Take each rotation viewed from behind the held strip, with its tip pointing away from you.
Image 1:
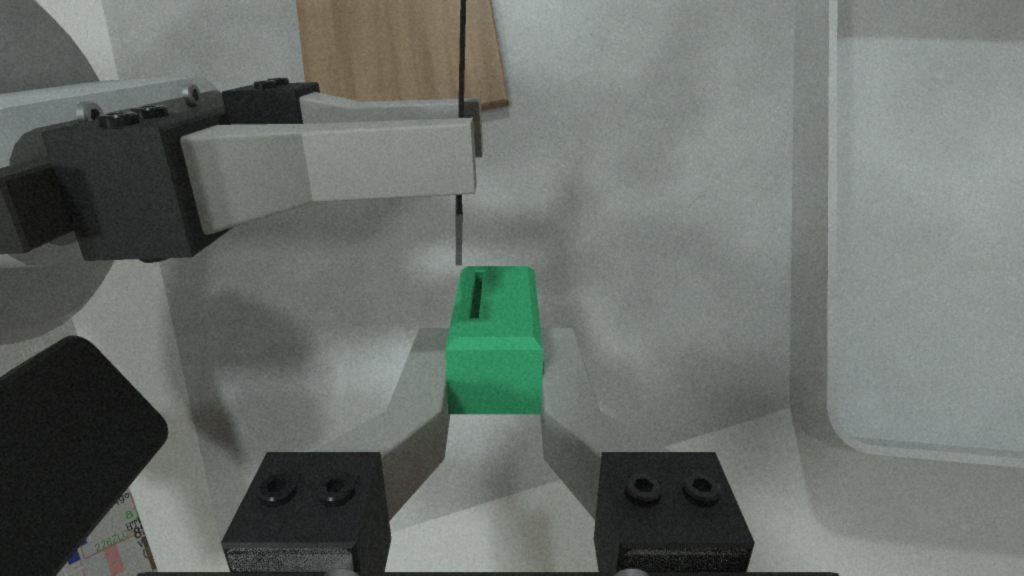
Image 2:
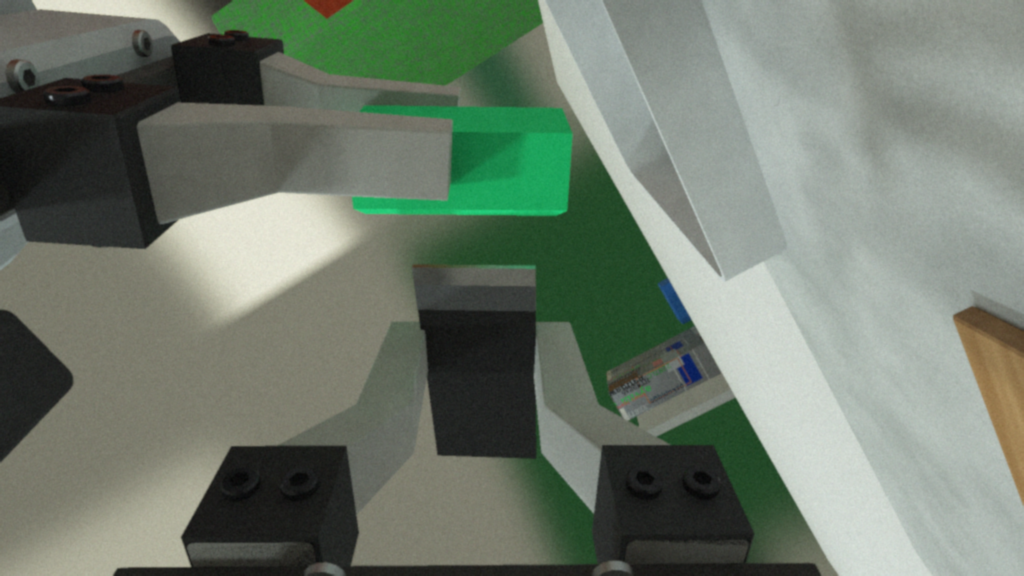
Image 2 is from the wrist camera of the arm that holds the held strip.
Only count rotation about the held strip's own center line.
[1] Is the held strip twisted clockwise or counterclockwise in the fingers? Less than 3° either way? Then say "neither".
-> Counterclockwise

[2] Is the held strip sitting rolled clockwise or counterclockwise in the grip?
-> Counterclockwise
